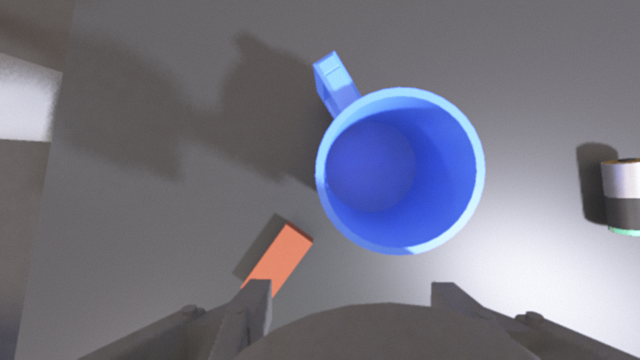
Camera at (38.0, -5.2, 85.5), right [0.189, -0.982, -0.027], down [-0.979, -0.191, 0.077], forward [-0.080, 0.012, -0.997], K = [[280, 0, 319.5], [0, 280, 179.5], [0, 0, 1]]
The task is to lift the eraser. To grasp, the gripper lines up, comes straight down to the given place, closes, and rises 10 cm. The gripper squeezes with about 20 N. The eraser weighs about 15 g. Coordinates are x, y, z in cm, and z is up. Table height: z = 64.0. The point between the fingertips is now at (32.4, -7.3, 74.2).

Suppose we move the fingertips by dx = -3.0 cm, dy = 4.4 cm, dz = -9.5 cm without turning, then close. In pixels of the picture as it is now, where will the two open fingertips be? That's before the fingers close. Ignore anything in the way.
(233, 263) and (319, 264)

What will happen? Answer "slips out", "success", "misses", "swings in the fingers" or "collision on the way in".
success
